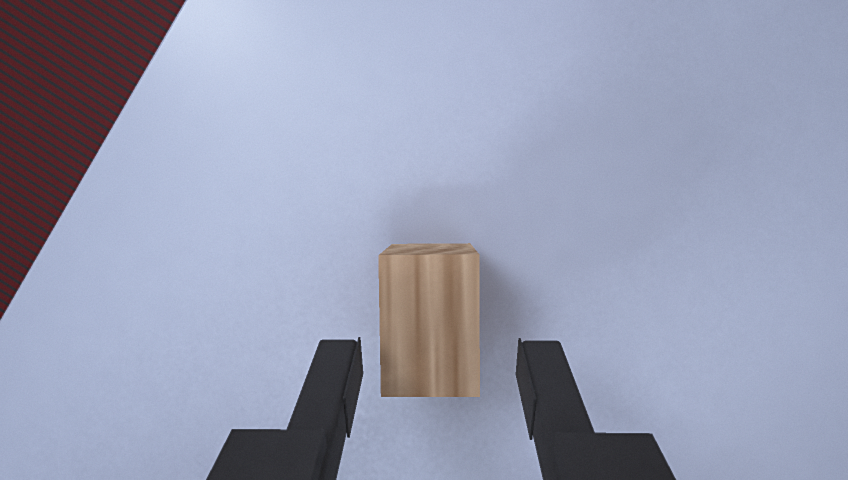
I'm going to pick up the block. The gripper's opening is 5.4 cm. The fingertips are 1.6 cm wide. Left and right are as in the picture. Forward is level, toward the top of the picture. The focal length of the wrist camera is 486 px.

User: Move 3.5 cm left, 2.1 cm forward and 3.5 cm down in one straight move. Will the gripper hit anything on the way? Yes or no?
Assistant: Yes

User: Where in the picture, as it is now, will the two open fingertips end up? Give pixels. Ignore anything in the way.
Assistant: [292, 279] and [420, 280]

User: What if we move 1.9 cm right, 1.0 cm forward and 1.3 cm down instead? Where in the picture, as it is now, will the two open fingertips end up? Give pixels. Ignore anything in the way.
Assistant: [417, 318] and [562, 319]
